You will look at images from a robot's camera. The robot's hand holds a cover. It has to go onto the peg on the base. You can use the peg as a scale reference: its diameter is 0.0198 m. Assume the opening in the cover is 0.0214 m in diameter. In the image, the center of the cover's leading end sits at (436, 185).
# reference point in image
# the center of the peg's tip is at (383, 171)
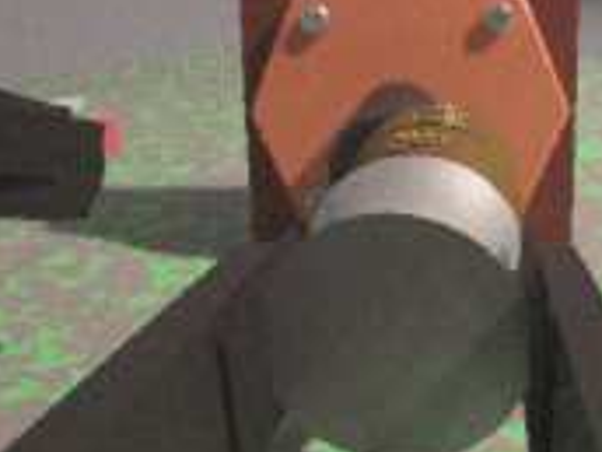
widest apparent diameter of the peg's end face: 110 px
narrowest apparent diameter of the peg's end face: 106 px
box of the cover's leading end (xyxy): [355, 104, 517, 261]
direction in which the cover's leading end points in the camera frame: [0.03, -0.26, 0.96]
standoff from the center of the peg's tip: 2.7 mm
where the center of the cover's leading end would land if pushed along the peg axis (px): (436, 181)
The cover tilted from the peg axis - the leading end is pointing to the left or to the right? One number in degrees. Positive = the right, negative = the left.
3
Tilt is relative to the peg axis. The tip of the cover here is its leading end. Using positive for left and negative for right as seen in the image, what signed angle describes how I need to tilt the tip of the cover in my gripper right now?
3°
